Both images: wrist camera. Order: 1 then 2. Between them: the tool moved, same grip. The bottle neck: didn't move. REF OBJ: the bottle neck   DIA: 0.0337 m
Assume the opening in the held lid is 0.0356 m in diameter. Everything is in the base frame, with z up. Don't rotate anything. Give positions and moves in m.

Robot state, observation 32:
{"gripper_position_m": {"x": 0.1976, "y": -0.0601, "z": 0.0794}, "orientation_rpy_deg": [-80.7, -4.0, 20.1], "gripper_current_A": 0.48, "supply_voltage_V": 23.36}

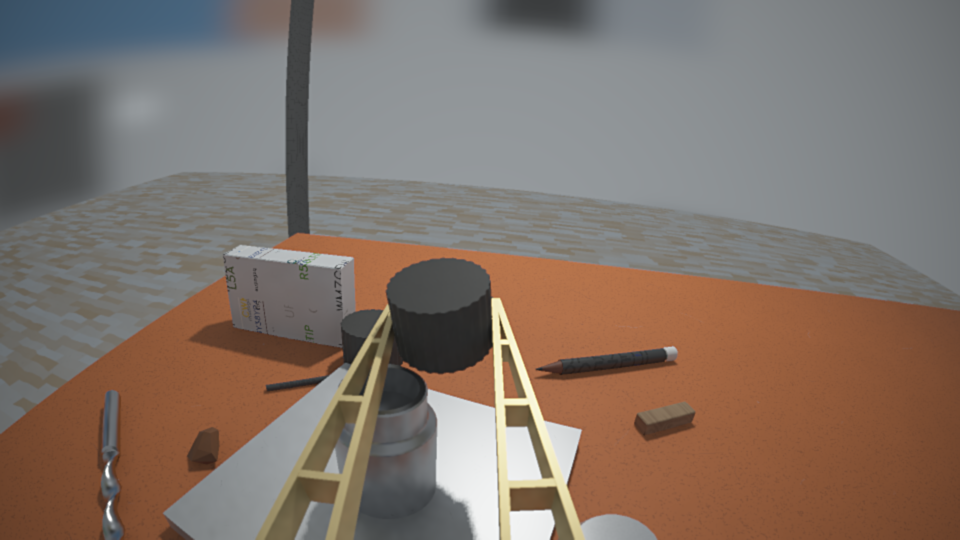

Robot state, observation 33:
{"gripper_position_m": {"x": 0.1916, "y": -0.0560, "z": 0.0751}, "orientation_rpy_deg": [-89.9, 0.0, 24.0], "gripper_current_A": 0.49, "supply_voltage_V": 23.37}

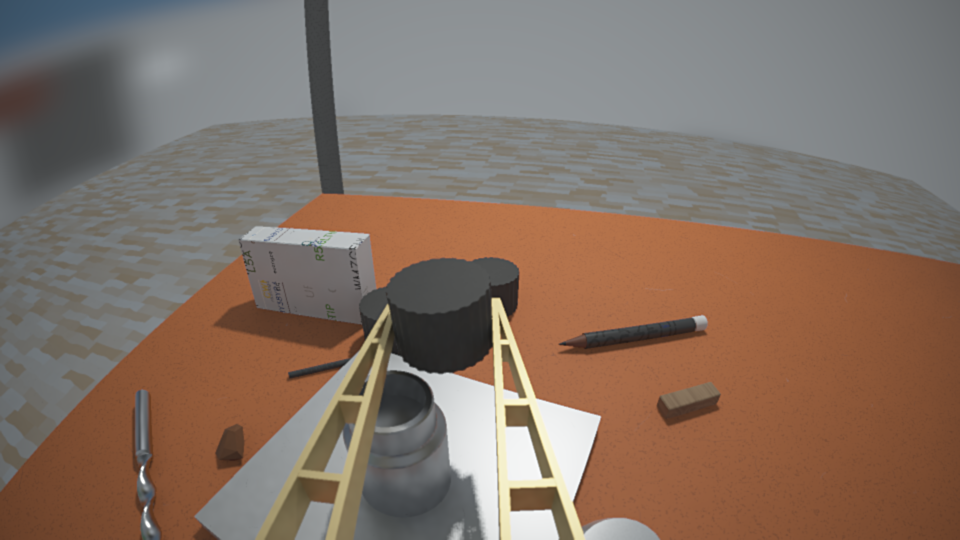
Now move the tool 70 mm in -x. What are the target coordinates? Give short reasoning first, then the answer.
Now at {"x": 0.1916, "y": -0.0560, "z": 0.0751}
Move by {"x": -0.0700, "y": 0.0000, "z": 0.0000}
x: 0.1916 - 0.0700 = 0.1216
y: -0.0560 + 0.0000 = -0.0560
z: 0.0751 + 0.0000 = 0.0751
Final answer: {"x": 0.1216, "y": -0.0560, "z": 0.0751}
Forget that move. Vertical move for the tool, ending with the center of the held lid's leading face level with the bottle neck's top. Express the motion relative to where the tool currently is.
{"x": 0.0000, "y": 0.0000, "z": -0.0043}
